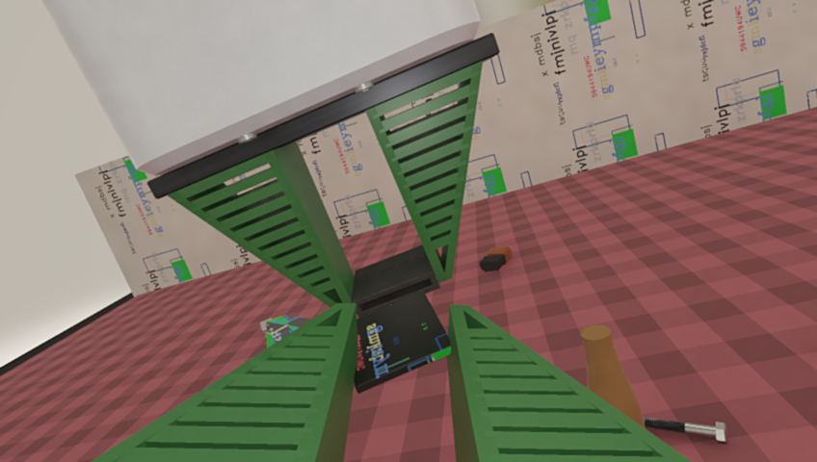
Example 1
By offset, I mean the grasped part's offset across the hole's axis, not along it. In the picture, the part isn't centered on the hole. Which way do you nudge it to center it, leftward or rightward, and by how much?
Rightward, 2.7 mm

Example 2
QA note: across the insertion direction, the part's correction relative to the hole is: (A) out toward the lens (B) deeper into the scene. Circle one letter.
B

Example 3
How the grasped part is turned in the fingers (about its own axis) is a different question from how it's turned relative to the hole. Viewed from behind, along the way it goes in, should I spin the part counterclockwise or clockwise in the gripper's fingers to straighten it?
clockwise

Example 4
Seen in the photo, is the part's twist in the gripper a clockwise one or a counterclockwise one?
It's a counterclockwise twist.

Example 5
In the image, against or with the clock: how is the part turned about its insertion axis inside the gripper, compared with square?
against the clock

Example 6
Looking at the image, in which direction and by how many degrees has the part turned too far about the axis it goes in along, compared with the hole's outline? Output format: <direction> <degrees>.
clockwise 2

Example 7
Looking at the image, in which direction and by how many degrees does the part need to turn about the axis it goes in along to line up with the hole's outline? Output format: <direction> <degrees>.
counterclockwise 2

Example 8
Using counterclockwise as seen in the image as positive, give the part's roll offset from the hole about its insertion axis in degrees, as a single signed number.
-2

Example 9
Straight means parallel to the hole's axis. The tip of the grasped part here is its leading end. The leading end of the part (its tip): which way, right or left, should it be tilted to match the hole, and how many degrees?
Right, 8°

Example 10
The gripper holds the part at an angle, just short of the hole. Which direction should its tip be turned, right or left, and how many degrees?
Right, 8 degrees

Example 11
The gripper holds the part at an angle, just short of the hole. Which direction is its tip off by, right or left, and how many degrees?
Left, 8 degrees

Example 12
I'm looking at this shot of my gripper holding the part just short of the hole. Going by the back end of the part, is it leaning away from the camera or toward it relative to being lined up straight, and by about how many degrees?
Toward the camera, 6°

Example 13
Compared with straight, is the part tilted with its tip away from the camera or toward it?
It's tilted with its tip away from the camera.
